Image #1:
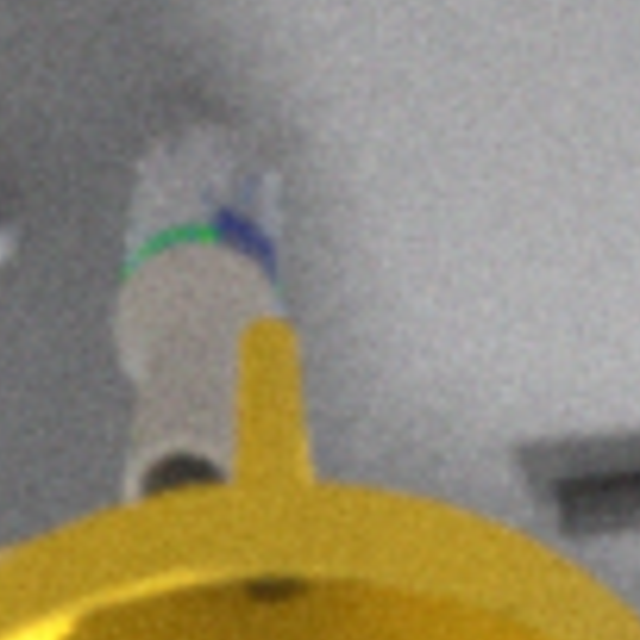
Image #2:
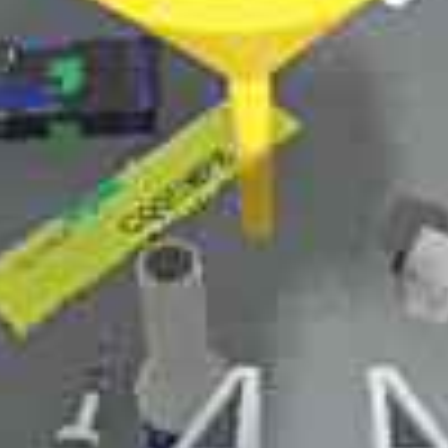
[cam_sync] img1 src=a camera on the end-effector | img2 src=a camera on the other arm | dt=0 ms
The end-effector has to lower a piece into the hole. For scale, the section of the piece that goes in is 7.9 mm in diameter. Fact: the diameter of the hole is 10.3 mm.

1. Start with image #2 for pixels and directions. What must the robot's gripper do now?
Move the piece 19.1 mm left and 7.7 mm closer to the camera. Then slide it straight in.
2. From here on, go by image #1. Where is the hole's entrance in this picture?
(184, 491)
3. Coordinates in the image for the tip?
(268, 343)
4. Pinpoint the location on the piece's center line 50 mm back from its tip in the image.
(274, 599)
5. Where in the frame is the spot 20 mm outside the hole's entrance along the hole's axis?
(176, 584)
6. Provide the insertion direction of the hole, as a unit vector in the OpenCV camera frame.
[0.00, -0.47, 0.88]
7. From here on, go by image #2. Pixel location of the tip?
(257, 225)
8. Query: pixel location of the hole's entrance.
(168, 262)
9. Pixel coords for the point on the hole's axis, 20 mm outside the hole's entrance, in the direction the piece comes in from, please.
(160, 197)
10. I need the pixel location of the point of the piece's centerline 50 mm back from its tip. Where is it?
(247, 52)
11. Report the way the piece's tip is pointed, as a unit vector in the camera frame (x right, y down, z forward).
[0.01, 0.66, 0.76]
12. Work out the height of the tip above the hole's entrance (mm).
0.3 mm
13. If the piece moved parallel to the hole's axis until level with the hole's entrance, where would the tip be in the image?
(257, 226)
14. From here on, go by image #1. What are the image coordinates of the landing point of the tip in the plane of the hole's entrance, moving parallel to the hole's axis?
(268, 342)
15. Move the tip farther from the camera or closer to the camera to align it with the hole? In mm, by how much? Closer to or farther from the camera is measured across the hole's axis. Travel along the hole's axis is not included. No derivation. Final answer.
Farther, 18.9 mm
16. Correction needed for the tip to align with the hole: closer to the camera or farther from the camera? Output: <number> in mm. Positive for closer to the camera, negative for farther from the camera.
-18.9
